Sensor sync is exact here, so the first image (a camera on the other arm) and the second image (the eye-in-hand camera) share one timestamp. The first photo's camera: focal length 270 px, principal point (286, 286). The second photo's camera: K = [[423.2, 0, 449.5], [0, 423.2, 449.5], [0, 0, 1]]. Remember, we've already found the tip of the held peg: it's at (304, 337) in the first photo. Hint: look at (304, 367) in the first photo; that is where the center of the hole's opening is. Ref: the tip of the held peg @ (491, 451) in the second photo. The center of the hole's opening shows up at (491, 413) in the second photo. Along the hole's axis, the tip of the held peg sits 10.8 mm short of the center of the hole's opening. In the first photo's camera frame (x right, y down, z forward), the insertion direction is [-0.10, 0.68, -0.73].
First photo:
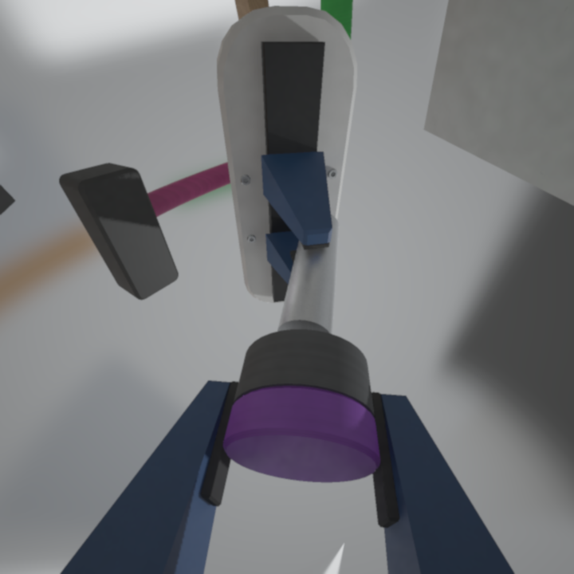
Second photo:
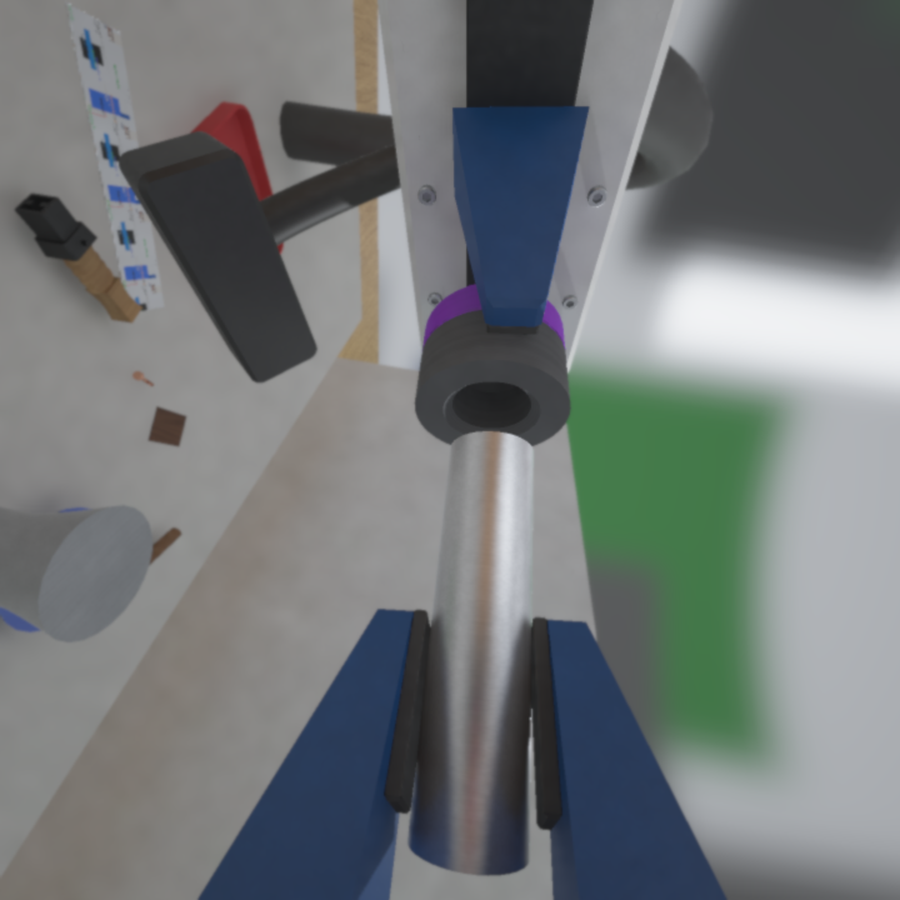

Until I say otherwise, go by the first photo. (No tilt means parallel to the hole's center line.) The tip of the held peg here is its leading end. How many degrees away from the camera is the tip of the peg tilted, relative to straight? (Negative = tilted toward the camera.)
2°
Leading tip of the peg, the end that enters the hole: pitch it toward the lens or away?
Toward the lens
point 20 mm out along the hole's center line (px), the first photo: (308, 315)
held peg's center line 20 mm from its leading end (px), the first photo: (310, 293)
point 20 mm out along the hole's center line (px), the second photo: (489, 492)
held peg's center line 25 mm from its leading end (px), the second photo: (484, 570)
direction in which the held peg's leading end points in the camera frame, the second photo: [0.10, -0.89, 0.45]
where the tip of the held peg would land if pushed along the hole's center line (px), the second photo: (492, 411)
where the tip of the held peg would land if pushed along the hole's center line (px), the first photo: (302, 367)
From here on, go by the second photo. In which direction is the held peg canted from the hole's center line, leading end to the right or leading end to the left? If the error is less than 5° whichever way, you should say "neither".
neither
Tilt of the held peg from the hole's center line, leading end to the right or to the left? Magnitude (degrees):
2° right
